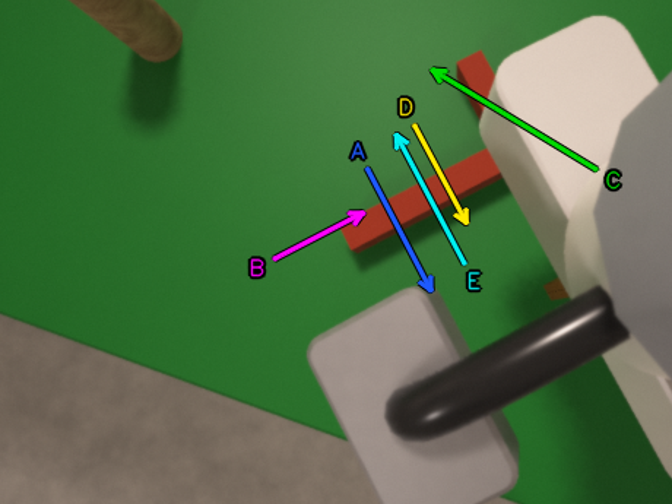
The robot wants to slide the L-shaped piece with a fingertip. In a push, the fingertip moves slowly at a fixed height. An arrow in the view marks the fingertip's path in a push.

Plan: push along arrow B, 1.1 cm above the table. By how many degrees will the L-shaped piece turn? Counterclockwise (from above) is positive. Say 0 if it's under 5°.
0
